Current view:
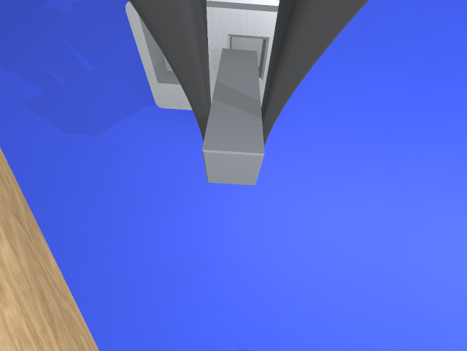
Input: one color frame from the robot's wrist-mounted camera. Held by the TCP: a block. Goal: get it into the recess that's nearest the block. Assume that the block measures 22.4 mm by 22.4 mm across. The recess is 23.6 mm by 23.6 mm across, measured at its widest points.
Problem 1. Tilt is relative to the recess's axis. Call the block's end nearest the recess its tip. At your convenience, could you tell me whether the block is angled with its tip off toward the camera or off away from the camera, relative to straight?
Toward
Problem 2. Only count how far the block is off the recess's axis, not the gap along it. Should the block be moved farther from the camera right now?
No
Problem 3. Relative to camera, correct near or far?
Near
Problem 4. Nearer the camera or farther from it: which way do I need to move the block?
Nearer the camera.
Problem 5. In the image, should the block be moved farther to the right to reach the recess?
Yes
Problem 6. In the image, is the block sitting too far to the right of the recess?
No
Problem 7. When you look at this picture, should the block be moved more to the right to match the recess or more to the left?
right
